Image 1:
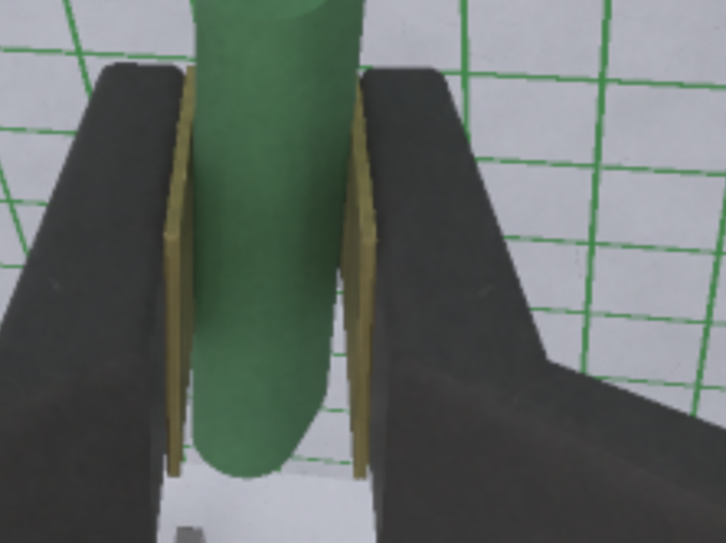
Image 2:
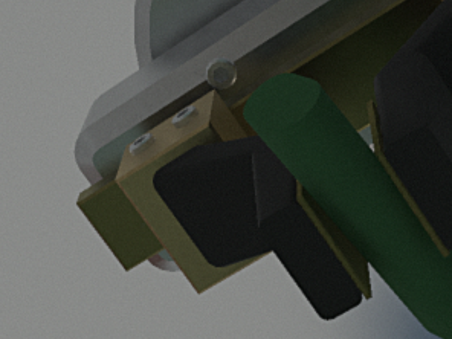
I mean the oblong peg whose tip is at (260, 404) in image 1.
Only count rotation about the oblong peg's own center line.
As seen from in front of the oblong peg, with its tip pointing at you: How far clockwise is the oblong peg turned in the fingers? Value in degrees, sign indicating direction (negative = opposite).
-29
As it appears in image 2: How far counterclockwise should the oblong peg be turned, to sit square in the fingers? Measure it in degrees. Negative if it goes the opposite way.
-29
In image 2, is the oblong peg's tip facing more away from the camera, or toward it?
Toward
